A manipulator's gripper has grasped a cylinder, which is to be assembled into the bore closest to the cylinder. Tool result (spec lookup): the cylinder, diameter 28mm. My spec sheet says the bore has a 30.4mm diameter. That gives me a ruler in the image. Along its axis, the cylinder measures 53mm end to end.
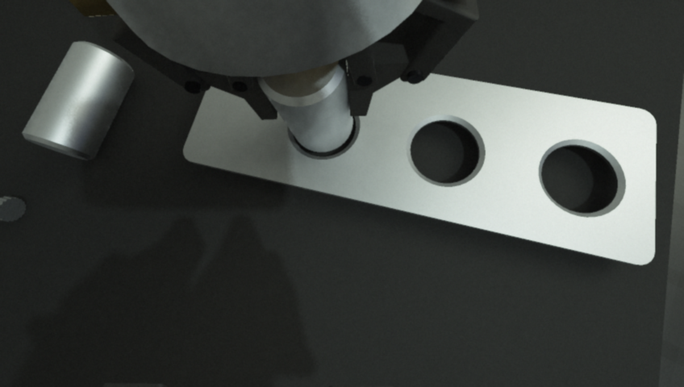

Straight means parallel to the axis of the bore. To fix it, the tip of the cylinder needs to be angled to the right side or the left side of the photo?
It needs to be angled to the left side.
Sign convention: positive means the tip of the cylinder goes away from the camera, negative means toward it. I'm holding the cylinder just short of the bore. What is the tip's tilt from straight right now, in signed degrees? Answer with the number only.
5
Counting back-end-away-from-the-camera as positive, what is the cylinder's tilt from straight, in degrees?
-5 degrees
